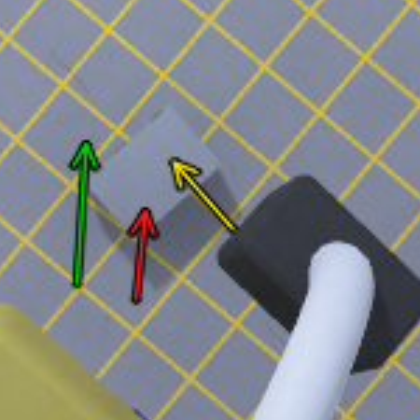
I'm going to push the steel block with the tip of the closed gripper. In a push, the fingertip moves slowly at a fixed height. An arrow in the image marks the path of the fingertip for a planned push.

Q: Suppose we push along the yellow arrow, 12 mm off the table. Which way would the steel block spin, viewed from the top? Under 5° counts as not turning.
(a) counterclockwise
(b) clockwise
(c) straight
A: a
